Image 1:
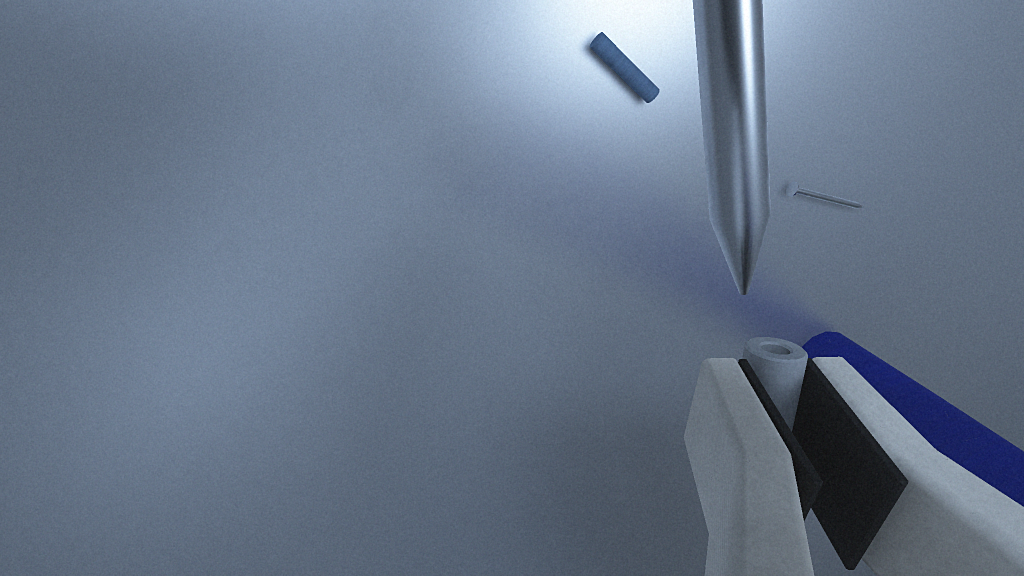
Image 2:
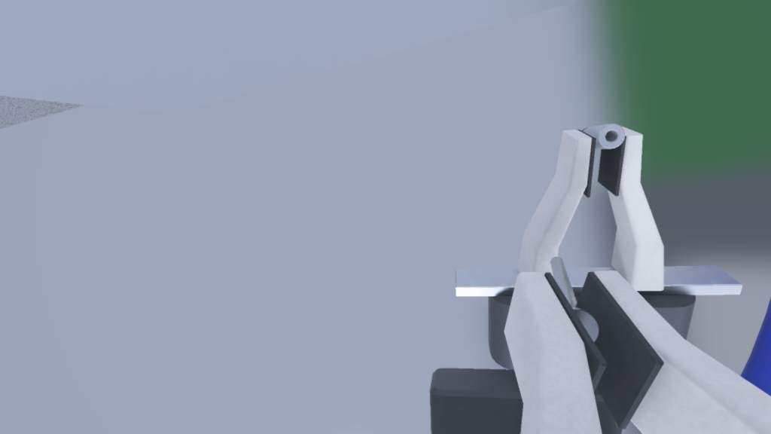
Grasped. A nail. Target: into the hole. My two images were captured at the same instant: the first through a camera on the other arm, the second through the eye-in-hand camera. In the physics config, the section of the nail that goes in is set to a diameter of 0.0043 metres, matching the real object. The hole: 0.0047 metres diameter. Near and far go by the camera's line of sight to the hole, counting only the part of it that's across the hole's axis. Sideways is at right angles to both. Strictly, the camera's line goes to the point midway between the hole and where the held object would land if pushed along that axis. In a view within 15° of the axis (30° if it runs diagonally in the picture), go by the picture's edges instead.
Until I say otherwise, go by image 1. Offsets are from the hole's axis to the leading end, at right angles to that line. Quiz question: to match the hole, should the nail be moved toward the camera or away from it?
Away from it
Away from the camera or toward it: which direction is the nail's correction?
Away from the camera.
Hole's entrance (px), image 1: (775, 347)
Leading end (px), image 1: (743, 293)
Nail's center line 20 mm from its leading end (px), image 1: (727, 20)
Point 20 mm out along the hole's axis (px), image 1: (796, 237)
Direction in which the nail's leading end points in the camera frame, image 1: [0.20, 0.93, 0.31]
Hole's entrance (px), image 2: (611, 136)
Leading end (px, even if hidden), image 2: (555, 257)
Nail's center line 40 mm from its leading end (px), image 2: (566, 296)
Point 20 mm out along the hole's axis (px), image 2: (636, 133)
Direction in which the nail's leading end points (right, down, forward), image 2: [0.34, -0.17, 0.92]
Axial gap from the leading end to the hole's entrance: 25.5 mm
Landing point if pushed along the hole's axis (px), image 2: (538, 241)
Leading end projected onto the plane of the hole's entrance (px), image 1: (703, 542)
